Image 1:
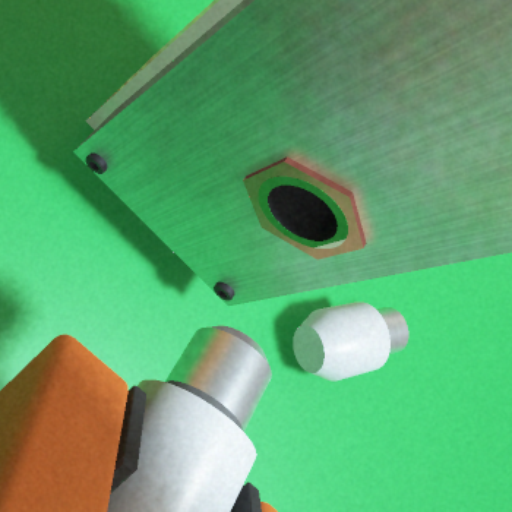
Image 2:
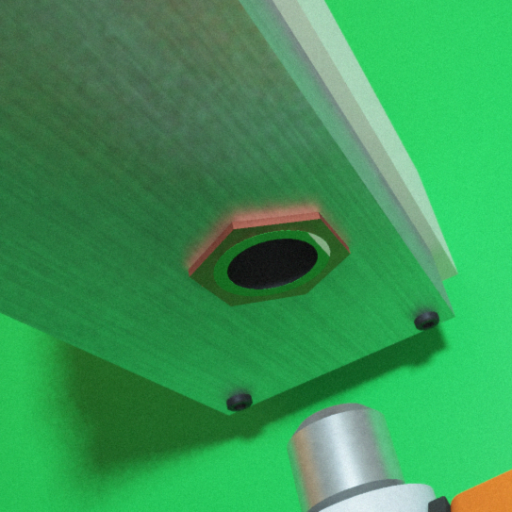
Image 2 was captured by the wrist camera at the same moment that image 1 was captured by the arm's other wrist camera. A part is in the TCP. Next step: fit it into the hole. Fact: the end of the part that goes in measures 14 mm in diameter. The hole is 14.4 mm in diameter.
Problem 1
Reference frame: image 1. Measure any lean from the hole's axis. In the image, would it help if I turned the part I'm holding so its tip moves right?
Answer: Yes
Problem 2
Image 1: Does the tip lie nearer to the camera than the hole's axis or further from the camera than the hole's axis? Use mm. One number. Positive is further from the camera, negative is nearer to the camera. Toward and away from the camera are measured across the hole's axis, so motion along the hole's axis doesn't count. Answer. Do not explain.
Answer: 1.3
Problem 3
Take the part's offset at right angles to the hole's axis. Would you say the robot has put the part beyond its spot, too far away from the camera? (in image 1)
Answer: Yes
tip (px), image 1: (238, 345)
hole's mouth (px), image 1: (301, 213)
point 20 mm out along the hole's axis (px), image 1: (249, 295)
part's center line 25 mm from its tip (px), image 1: (155, 492)
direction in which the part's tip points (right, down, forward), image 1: [0.48, -0.65, 0.59]
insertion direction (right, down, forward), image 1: [0.51, -0.64, 0.57]
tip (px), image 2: (332, 420)
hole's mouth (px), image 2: (273, 264)
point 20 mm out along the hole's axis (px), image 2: (301, 377)
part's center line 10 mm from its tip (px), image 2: (351, 488)
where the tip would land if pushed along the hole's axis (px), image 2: (290, 257)
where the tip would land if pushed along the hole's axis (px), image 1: (311, 224)
